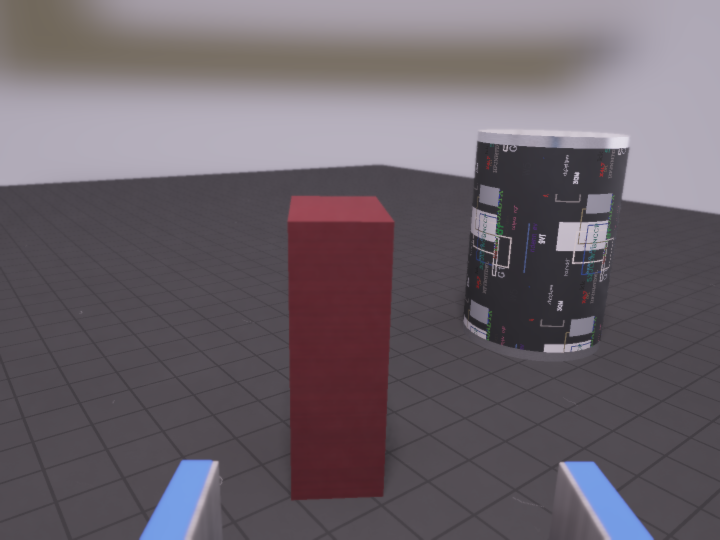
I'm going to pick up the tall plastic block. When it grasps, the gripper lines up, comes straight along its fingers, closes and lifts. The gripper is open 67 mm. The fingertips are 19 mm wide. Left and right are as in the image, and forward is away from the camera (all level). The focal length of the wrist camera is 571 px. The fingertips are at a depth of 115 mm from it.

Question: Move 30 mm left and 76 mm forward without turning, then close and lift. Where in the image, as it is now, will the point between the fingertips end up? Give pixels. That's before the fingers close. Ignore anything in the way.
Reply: (286, 344)

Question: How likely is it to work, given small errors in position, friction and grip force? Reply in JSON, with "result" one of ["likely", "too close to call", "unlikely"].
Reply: {"result": "too close to call"}

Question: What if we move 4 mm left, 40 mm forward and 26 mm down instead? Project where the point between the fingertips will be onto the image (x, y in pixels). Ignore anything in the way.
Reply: (363, 484)

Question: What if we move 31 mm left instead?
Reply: (233, 498)

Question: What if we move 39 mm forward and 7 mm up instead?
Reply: (382, 378)

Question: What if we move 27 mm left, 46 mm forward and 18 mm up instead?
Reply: (282, 326)

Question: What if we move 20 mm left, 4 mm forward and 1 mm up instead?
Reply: (293, 485)

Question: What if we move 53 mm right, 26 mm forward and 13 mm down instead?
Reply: (592, 480)
